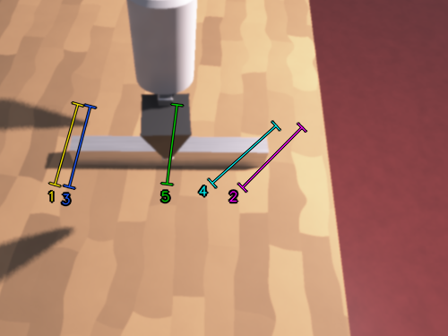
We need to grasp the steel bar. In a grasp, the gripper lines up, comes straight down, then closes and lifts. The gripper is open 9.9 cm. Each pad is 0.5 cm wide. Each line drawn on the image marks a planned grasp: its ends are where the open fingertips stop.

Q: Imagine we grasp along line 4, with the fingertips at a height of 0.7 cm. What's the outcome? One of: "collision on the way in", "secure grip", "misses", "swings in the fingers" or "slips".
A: swings in the fingers
